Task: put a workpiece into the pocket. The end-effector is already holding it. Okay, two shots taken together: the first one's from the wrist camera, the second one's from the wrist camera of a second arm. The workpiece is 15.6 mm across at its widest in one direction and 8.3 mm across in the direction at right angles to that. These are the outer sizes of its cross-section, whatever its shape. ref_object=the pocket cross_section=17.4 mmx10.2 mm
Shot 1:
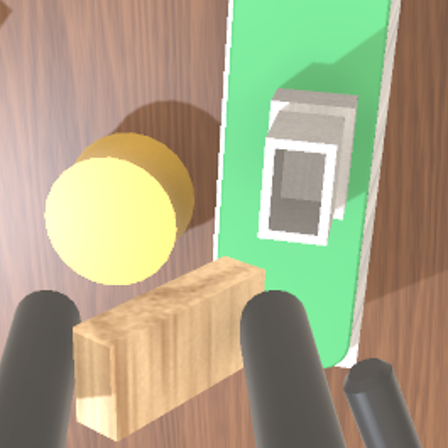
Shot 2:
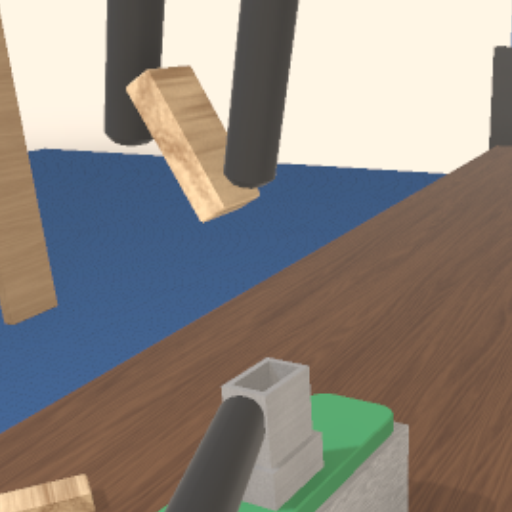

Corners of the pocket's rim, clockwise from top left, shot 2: [231, 384], [268, 361], [299, 367], [263, 392]
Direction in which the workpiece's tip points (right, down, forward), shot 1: [0.68, -0.29, 0.68]
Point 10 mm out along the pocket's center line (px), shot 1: [290, 209]
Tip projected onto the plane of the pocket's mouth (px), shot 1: [279, 211]
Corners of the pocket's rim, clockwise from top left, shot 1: [274, 148], [326, 153], [317, 235], [268, 229]
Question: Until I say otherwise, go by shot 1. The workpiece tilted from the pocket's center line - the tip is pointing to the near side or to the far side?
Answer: Near side
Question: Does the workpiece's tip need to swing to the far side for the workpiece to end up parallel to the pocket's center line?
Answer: Yes
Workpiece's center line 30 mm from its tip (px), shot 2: [168, 94]
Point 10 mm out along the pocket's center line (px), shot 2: [263, 342]
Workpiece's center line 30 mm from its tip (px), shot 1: [117, 372]
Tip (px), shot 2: [232, 209]
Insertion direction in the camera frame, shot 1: [0.22, -0.37, 0.90]
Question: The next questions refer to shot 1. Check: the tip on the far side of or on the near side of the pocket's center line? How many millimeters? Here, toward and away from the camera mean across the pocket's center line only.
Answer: Far side, 5 mm
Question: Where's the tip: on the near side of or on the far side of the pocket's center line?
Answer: Far side
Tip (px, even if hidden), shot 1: [245, 305]
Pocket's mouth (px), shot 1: [296, 192]
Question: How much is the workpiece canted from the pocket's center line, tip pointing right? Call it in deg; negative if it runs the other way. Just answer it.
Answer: 28
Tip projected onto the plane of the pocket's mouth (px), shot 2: [247, 379]
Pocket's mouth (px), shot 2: [266, 375]
